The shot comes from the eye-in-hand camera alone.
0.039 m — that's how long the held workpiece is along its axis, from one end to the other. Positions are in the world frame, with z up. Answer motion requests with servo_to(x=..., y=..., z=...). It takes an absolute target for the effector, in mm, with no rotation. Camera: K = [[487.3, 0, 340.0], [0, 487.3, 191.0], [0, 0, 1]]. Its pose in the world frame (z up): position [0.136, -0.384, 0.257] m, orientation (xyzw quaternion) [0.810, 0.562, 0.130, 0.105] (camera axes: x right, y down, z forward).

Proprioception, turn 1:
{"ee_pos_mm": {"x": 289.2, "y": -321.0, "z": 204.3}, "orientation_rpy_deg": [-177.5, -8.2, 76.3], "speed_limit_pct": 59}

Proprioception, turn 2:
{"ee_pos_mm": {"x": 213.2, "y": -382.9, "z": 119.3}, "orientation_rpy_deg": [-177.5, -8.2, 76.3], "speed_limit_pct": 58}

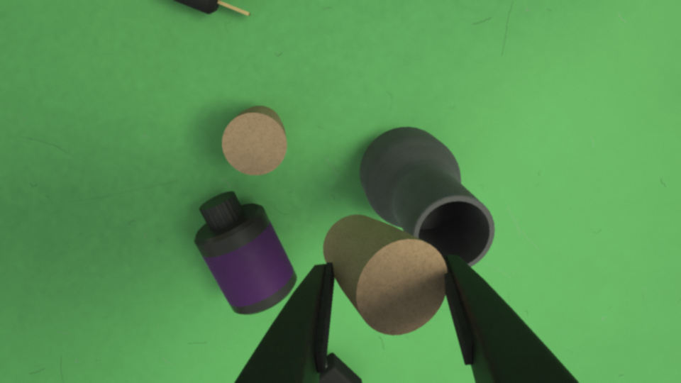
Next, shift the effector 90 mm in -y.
servo_to(x=213.2, y=-472.9, z=119.3)
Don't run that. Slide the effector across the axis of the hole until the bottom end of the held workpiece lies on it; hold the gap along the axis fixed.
servo_to(x=228.2, y=-345.8, z=119.3)
